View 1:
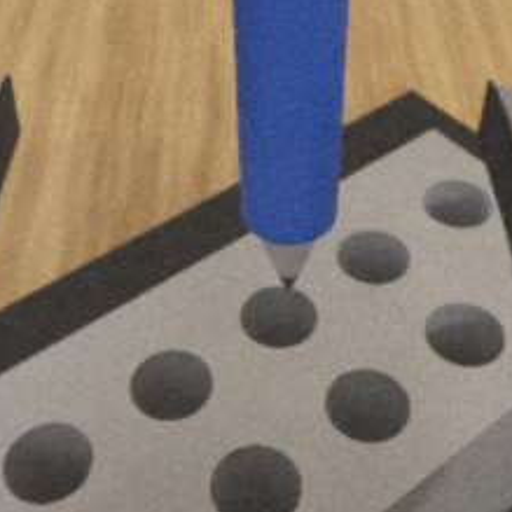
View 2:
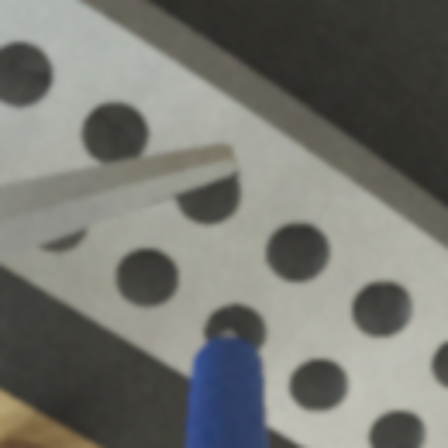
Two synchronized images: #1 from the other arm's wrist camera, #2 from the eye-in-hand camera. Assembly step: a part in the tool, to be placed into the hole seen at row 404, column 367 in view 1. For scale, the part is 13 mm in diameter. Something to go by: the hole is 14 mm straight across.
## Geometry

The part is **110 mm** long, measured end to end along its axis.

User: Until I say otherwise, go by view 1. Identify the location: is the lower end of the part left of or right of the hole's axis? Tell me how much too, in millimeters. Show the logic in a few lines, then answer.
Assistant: Leading end at x=288, y=285, hole at x=367, y=404
Gap along the axis ≈ 27.3 mm
Pushed straight in, it lands at x=286, y=393
Its miss has a component of 81.4 px left
Scale that way ≈ 6.14 px/mm
Offset = 81.4 / 6.14 = 13.3 mm
Answer: left, 13.3 mm
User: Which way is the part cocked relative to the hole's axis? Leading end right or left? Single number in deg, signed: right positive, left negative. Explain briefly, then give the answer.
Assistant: Leading end at x=288, y=285
30 mm back along its center line: x=289, y=128
If it were straight, that would be at x=291, y=126
The difference has a component of 1.5 px left
At about 8.05 px/mm, that's 1.5 / 8.05 = 0.2 mm
Its back end leans asin(0.2 / 30) = 0° that way
Answer: 0
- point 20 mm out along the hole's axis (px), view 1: x=376, y=327
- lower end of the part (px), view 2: x=228, y=331
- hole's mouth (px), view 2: x=235, y=332
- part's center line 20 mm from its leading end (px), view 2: x=228, y=379
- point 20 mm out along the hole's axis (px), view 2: x=236, y=374
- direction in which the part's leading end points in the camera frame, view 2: [-0.01, -0.54, 0.84]
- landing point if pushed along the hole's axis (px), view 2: x=226, y=277
